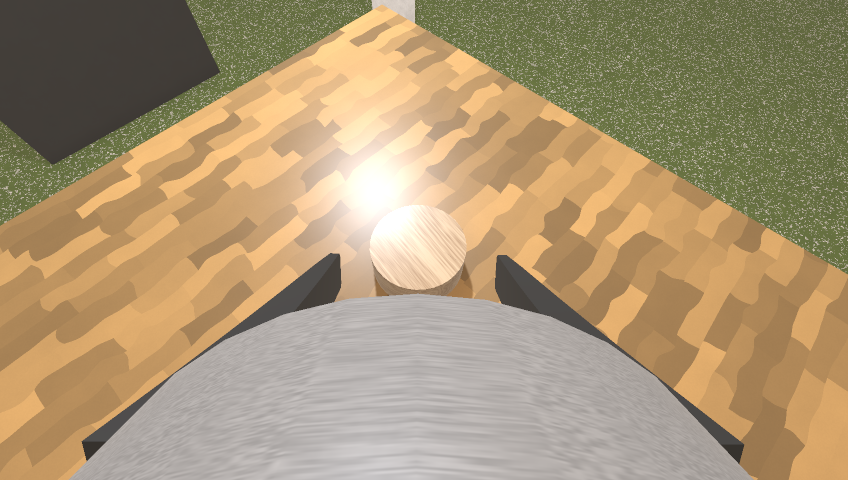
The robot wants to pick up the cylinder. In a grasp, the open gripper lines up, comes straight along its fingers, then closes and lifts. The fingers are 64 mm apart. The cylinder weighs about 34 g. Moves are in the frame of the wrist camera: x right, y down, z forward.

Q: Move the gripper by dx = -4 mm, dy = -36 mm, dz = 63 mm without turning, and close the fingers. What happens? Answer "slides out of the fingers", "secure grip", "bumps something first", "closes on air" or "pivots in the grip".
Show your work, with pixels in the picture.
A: Open fingertips: (356, 198) and (469, 199)
Their height above the table: 41 mm
Way in: clear.
Between the pads: nothing. They close 19 mm to the side of it.
Answer: closes on air
